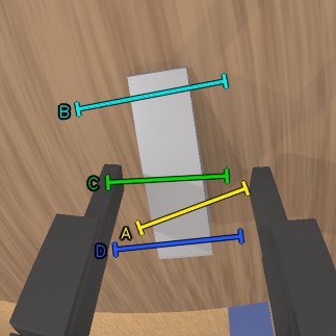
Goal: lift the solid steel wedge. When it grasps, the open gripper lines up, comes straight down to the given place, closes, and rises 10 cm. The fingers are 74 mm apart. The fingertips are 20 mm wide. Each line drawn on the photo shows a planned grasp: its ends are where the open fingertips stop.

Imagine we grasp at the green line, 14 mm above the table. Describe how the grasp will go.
It's held firmly, and lifts cleanly.
